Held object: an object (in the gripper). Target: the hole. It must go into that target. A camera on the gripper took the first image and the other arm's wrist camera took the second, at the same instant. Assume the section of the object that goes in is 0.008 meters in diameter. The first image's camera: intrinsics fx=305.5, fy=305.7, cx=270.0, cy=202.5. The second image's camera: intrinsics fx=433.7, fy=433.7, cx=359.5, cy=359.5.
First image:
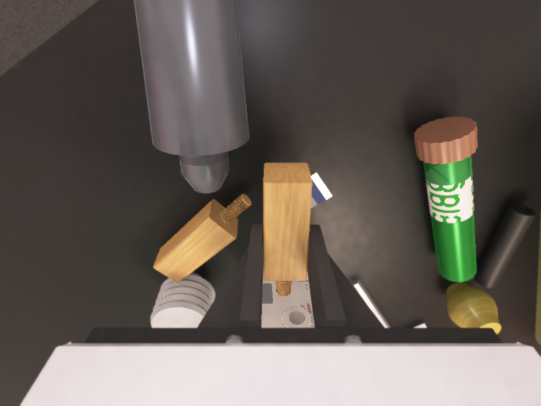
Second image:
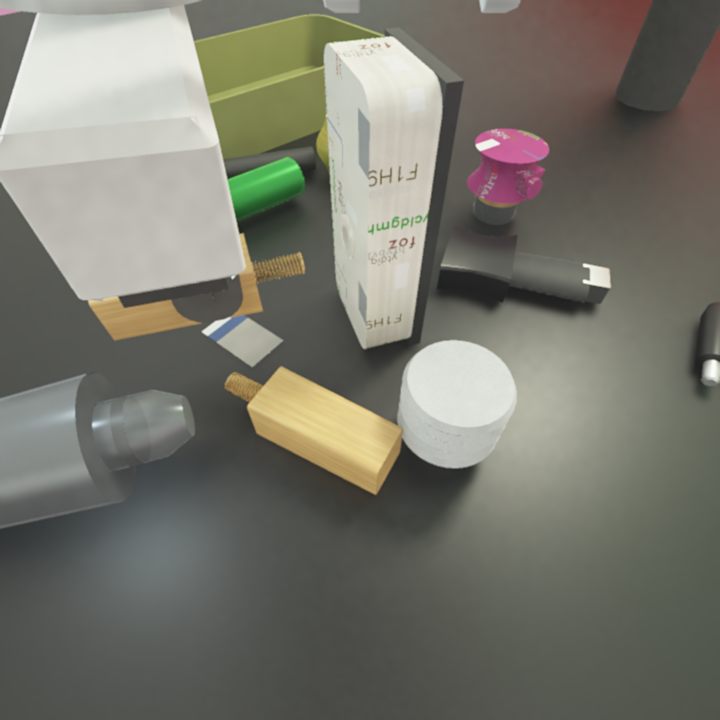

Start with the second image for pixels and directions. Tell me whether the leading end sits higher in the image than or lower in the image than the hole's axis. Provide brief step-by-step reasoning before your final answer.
Leading end at (302, 263), hole at (345, 237)
Gap along the axis ≈ 18.6 mm
Pushed straight in, it lands at (351, 252)
Its miss has a component of 16.8 px toward the bottom of the picture
Scale that way ≈ 2.77 px/mm
Offset = 16.8 / 2.77 = 6.1 mm
Final answer: lower
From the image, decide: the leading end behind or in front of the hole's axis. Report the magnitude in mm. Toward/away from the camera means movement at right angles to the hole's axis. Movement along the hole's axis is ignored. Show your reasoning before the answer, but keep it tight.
The second image: leading end at (302, 263), hole at (345, 237)
The first image: leading end at (283, 291), hole at (296, 317)
Let g be the gap along the axis, d the offset away from the second image's camera, and s the offset downward in the second image
s ≈ 6.1 mm
In the second image it looks 17.1 mm out along the axis: 0.98 g + 0.22 d = 17.1
In the first image it looks -7.7 mm across the axis (right is positive): 0.67 d - 0.74 s = -7.7
Solving: g = 18.5 mm, d = -4.8 mm
Final answer: 4.8 mm in front
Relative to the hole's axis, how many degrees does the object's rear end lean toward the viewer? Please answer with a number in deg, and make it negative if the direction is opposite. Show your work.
If it were straight, the object would be seen about 83° from end-on
It's seen about 83° from end-on
Its rear end leans 83 - 83 = 0°
Final answer: 0
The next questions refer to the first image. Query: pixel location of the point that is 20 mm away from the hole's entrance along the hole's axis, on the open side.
(298, 291)
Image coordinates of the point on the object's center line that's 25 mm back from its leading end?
(284, 254)
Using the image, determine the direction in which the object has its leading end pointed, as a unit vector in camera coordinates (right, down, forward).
[0.00, 0.86, 0.52]
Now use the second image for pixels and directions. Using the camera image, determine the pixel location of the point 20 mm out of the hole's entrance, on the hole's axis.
(293, 247)
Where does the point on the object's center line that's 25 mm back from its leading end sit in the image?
(232, 277)
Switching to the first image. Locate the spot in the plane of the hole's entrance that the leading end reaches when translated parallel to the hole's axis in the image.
(282, 315)
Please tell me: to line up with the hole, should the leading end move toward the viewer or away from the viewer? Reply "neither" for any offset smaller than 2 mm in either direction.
neither
